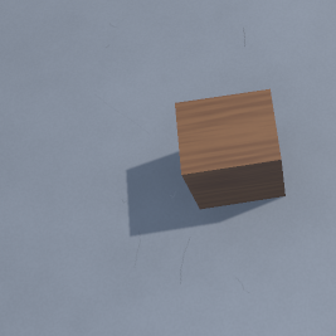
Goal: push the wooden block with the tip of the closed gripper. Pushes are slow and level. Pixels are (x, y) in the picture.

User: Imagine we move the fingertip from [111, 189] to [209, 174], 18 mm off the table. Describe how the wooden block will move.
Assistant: It slides, and turns counterclockwise by about 20° (seen from above).
